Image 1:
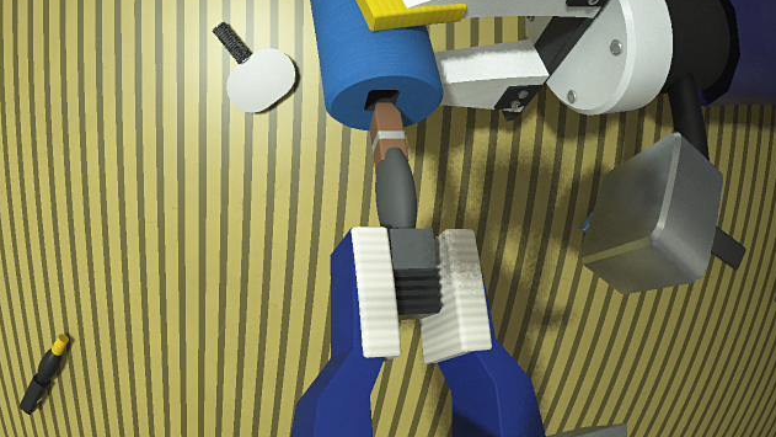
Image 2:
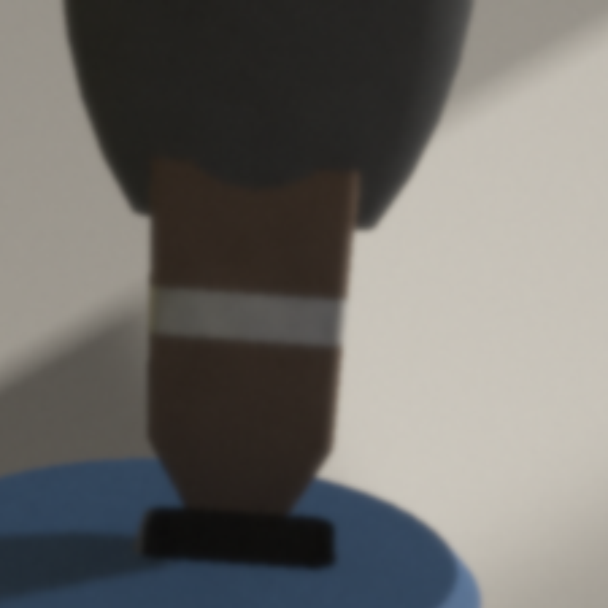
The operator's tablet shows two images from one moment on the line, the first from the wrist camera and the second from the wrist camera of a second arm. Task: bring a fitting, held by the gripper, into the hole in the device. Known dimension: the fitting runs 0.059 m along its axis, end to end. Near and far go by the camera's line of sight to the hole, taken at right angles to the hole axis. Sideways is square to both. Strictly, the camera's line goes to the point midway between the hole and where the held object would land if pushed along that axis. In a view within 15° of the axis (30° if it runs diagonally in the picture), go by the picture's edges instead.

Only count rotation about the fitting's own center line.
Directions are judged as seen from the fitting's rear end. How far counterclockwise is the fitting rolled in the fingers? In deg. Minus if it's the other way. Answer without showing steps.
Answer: +11
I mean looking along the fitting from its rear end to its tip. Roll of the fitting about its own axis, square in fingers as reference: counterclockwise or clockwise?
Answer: Counterclockwise
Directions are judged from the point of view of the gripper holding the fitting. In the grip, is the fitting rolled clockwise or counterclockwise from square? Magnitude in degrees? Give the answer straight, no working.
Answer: Counterclockwise, 11°
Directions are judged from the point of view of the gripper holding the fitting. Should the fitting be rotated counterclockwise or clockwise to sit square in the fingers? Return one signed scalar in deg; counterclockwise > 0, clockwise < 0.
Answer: -11
